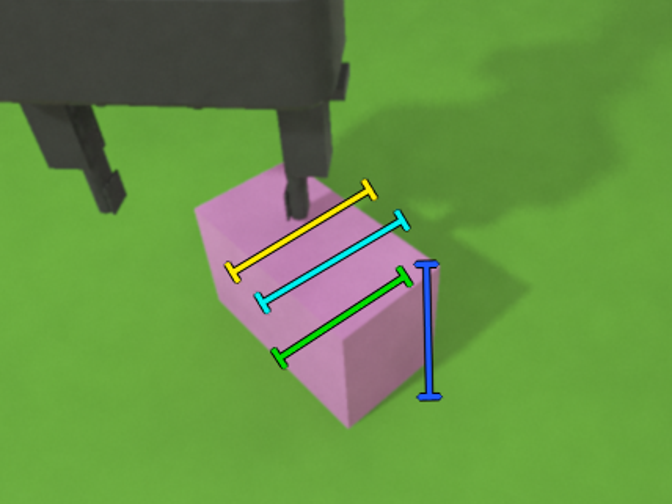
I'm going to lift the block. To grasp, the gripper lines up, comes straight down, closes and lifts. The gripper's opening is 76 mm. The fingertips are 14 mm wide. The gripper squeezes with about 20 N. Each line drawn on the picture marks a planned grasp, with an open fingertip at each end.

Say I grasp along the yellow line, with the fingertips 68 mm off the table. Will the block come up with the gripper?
No
